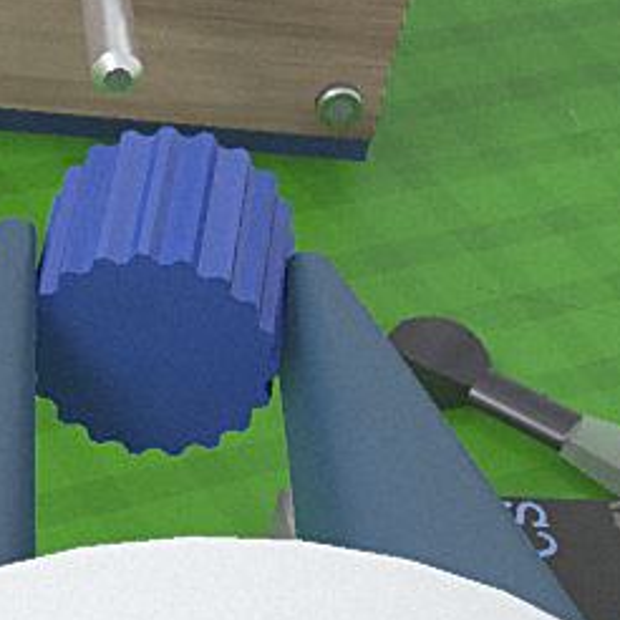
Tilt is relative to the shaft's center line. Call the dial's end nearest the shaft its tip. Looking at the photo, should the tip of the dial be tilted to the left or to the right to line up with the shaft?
To the left.
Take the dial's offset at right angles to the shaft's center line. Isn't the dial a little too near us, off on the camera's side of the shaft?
No
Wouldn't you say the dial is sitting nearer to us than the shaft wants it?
No
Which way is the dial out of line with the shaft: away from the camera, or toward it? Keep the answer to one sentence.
It is out of line away from the camera.
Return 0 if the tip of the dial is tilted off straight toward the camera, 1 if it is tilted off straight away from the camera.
1
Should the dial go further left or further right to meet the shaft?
left
